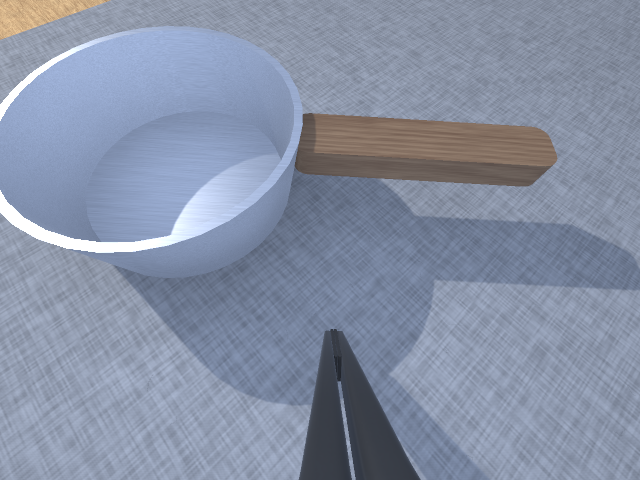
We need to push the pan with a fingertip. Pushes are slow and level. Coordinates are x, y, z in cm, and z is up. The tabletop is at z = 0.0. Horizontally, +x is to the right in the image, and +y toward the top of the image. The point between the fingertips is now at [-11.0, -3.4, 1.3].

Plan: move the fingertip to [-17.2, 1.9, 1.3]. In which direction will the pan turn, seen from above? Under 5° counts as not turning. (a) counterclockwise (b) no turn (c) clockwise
c

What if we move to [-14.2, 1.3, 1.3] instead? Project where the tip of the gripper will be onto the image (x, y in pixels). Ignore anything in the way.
[260, 233]

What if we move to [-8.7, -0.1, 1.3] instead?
[383, 262]
